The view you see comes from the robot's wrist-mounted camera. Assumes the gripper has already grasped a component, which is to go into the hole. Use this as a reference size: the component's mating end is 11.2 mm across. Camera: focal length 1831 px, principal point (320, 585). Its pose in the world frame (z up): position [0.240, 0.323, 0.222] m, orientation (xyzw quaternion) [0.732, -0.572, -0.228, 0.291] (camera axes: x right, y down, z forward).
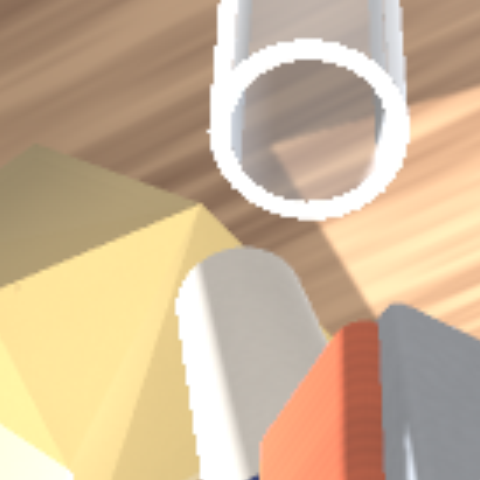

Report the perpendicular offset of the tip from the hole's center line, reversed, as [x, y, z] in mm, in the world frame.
[8.7, -2.9, 0.0]
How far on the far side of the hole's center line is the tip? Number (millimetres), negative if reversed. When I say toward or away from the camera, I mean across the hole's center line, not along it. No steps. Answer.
+8.0
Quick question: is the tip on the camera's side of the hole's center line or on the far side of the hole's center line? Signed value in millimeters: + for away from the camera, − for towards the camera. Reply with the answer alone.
+8.0
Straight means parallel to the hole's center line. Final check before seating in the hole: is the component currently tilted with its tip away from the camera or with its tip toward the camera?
It is tilted with its tip 5.1° away from the camera.
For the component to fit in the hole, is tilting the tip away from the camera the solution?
No
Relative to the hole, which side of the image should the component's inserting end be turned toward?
Right
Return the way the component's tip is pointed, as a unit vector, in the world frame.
[-0.12, 0.16, -0.98]
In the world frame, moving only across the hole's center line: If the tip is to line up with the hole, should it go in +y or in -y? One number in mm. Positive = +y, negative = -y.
-2.9
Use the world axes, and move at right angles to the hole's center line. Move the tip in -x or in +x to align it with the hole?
+x
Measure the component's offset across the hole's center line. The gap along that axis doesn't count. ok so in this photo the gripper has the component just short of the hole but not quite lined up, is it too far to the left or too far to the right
too far to the left
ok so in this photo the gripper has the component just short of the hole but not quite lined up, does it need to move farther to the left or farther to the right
farther to the right
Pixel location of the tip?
(240, 304)
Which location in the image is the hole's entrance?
(309, 132)
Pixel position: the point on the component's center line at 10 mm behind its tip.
(262, 378)
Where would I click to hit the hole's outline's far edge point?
(305, 202)
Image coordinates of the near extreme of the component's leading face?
(240, 247)
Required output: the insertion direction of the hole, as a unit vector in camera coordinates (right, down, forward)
[0.00, -0.69, 0.73]
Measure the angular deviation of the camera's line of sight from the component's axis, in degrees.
30.9
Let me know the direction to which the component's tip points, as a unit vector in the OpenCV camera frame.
[-0.18, -0.62, 0.77]
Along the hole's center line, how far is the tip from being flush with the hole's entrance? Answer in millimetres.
10.2 mm
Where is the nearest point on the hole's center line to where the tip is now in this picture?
(308, 209)
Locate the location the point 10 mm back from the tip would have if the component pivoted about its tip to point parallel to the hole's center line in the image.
(235, 389)
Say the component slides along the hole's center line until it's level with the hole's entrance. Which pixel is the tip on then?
(244, 225)
